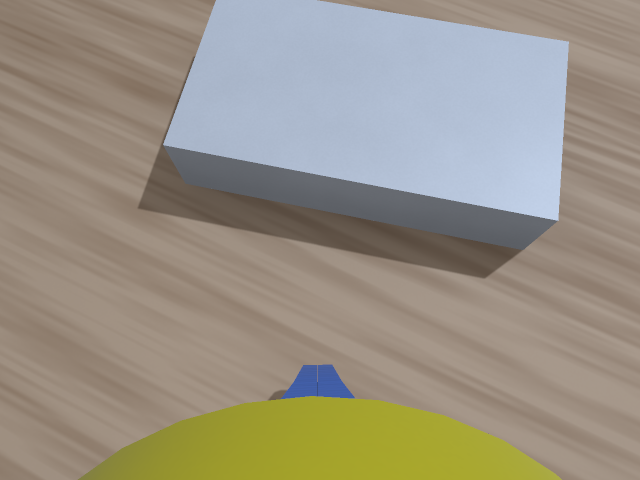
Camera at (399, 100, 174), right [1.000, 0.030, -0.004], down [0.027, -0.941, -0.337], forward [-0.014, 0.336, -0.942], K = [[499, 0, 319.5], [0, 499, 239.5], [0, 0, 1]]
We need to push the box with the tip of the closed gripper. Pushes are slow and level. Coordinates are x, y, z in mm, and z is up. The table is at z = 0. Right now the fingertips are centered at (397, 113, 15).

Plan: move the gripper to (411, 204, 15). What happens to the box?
It slides along with almost no turn.

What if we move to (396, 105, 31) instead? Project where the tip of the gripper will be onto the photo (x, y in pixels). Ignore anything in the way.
(311, 398)

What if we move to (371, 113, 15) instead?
(233, 370)
